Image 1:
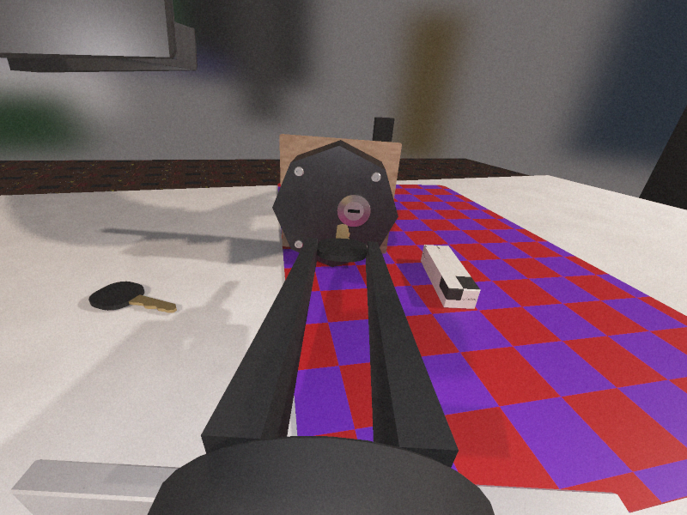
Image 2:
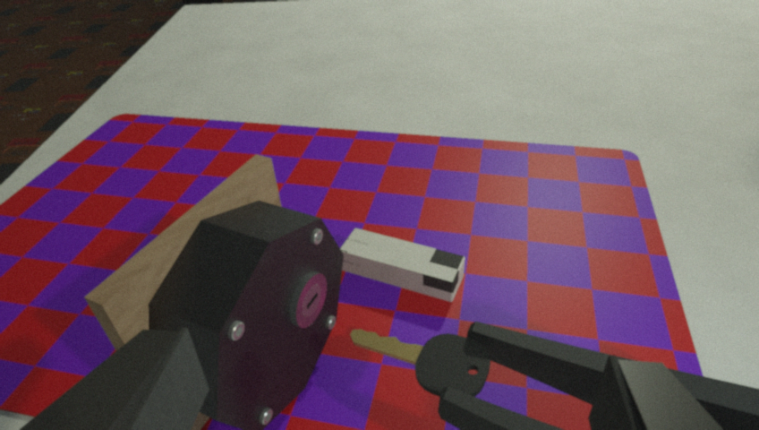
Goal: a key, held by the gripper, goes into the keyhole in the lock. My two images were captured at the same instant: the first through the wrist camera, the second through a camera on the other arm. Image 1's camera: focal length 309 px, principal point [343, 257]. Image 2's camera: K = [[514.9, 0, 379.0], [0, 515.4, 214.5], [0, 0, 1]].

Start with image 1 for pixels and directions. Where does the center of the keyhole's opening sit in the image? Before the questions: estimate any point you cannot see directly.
[353, 211]
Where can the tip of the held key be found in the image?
[343, 225]
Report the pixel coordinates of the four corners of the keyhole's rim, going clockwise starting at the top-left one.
[348, 209], [359, 210], [359, 213], [347, 212]
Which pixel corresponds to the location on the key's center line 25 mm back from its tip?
[342, 238]
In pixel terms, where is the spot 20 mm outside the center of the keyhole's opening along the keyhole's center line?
[354, 221]
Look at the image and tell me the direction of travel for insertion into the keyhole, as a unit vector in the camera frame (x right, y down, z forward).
[0.02, -0.46, 0.89]
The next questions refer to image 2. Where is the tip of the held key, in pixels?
[351, 333]
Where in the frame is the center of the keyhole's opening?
[312, 300]
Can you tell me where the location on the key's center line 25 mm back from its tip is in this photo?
[409, 352]
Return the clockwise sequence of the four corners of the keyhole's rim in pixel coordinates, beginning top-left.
[317, 291], [317, 295], [307, 309], [306, 305]
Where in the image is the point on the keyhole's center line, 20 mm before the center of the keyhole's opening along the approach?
[354, 315]
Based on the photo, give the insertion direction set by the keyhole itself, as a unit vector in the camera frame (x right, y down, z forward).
[-0.90, -0.24, 0.37]
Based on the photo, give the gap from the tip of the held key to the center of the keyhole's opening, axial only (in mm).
22
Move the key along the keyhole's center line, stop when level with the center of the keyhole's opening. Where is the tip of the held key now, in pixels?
[304, 316]
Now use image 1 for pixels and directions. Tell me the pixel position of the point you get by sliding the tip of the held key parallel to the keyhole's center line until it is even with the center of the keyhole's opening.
[344, 214]
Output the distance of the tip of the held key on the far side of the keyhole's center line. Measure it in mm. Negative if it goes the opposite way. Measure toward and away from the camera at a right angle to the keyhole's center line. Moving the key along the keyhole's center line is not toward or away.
2
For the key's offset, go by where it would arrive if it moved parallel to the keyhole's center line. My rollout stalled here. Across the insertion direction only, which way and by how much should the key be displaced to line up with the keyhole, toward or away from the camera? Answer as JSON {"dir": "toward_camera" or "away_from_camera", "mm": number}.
{"dir": "toward_camera", "mm": 2}
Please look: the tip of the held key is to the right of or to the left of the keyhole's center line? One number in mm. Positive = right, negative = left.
-7
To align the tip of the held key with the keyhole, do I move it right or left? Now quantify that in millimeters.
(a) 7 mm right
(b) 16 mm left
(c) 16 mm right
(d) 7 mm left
a
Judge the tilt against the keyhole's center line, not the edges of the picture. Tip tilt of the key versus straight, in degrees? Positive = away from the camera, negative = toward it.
+5°
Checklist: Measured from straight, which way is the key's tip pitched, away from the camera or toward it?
The tip is pitched 5° away from the camera.
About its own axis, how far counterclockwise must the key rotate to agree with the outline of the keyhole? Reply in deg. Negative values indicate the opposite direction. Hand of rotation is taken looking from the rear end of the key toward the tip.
-1
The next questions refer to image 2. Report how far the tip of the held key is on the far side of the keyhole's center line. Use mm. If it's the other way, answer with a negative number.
-1
